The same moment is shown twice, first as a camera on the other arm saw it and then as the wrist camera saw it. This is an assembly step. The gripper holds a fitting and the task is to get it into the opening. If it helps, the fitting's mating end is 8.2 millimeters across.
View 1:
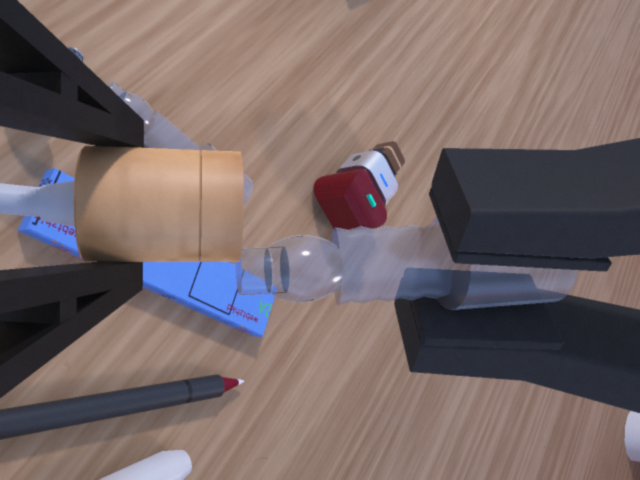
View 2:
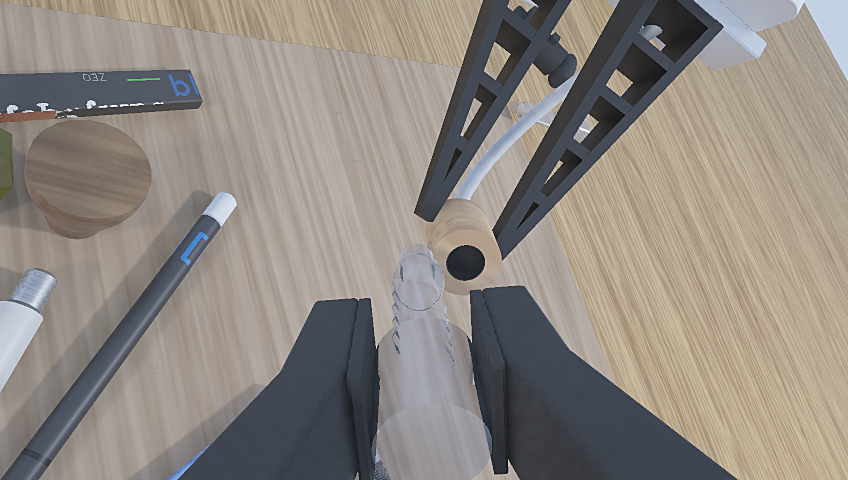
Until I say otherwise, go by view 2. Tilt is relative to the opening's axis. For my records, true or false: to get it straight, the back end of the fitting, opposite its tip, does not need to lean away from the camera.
True

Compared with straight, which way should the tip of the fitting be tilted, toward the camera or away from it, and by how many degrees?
Away from the camera, 4°

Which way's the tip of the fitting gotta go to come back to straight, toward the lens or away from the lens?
Away

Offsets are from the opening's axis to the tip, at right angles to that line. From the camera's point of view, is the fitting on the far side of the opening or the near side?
The near side

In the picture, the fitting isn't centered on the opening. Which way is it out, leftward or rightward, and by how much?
Leftward, 11.8 mm

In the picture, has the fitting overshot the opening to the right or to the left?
It has overshot to the left.
